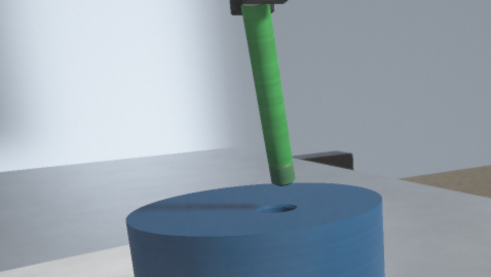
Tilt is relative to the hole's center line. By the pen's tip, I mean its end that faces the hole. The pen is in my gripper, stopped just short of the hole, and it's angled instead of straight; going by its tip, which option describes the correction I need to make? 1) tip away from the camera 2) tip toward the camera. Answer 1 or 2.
2
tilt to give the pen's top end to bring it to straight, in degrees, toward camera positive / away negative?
-17°
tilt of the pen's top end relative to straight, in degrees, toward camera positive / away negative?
+17°
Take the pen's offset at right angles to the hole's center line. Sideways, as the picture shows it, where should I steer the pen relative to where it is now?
Further left
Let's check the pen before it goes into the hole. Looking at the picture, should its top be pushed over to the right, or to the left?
Right
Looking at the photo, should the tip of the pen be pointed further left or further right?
It should be pointed further left.
